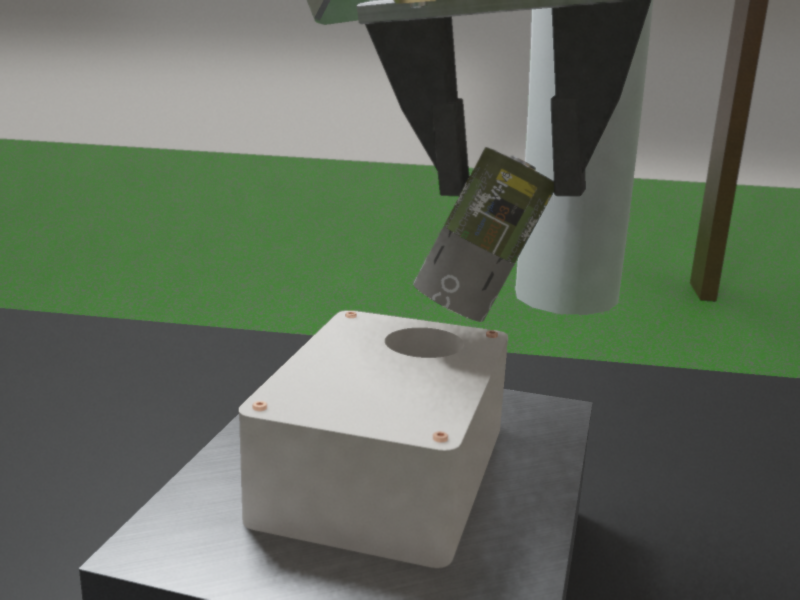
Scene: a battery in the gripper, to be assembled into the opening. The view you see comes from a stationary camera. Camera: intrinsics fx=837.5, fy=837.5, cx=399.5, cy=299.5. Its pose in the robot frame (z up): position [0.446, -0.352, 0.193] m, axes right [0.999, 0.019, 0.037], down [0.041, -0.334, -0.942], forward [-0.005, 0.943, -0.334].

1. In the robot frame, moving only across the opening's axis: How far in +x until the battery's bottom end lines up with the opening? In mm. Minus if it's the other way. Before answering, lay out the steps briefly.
Move right ≈ -7.1 mm, along [1.00, -0.04, 0.00]
Move away from the camera ≈ 2.4 mm, along [0.04, 1.00, 0.00]
x: -7.1 × 1.0 + 2.4 × 0.04 = -7.0 mm
=> -7.0
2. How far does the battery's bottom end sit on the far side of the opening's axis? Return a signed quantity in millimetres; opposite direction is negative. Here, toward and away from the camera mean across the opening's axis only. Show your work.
Tip at (447,303), opening at (424,342)
Gap along the axis ≈ 15.1 mm
Pushed straight in, it lands at (445,346)
Its miss has a component of 2.7 px toward the camera
Scale that way ≈ 1.15 px/mm
Offset = 2.7 / 1.15 = 2.3 mm
=> -2.3
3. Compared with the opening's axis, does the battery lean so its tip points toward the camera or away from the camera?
Toward
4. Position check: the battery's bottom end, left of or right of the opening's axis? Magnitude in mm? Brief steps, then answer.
Tip at (447,303), opening at (424,342)
Gap along the axis ≈ 15.1 mm
Pushed straight in, it lands at (445,346)
Its miss has a component of 21.4 px right
Scale that way ≈ 3.0 px/mm
Offset = 21.4 / 3.0 = 7.1 mm
=> 7.1 mm right
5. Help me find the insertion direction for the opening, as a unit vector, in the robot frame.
[0.00, 0.00, -1.00]
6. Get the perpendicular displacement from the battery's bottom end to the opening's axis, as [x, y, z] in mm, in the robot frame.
[-7.0, 2.7, 0.0]
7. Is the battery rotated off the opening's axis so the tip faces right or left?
Left
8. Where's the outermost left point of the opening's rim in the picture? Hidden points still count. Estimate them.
(384,339)
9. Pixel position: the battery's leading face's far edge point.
(445,295)
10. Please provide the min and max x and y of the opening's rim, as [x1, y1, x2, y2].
[384, 327, 463, 358]
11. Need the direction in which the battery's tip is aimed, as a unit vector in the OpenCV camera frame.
[-0.46, 0.87, 0.16]
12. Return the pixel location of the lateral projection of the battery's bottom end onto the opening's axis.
(426,299)
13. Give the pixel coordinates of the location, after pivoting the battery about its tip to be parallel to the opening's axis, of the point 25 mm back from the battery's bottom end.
(452,228)
